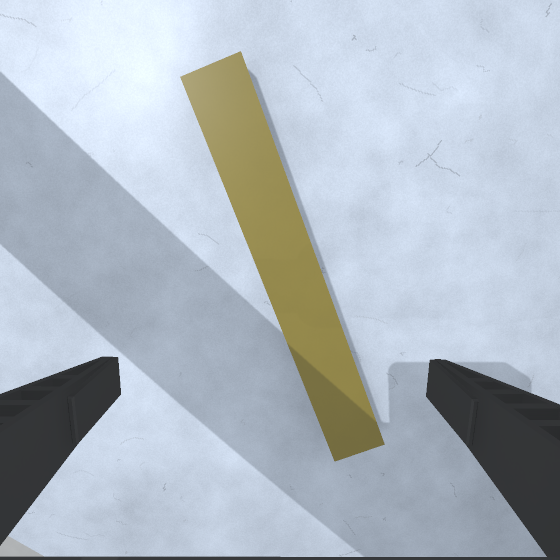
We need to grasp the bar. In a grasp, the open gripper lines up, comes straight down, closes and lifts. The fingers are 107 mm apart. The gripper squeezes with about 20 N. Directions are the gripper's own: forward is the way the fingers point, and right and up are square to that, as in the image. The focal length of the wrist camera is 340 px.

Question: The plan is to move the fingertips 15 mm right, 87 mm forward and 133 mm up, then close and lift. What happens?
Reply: A finger hits the bar on the way in.

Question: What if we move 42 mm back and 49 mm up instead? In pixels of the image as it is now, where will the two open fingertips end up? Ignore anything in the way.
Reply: (6, 242) and (539, 249)

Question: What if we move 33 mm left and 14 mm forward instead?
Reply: (50, 358) and (327, 360)

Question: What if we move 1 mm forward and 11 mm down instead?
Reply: (123, 404) and (423, 406)

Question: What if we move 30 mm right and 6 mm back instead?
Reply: (204, 384) and (524, 386)
